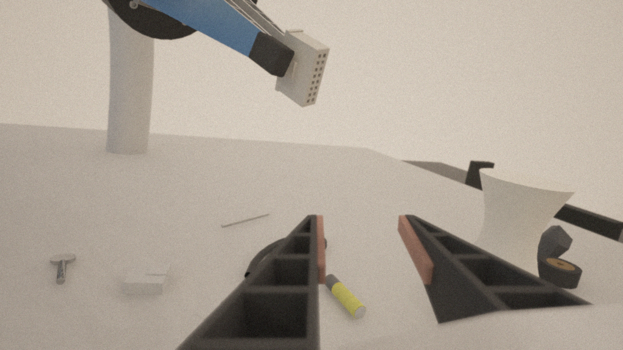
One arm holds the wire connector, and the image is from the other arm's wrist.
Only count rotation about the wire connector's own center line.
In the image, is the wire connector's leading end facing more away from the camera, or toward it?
toward
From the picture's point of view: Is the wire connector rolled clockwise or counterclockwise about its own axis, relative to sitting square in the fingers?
counterclockwise
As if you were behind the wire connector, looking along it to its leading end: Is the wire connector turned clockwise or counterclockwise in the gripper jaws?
clockwise
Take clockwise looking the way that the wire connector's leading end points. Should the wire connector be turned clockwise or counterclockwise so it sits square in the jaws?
counterclockwise
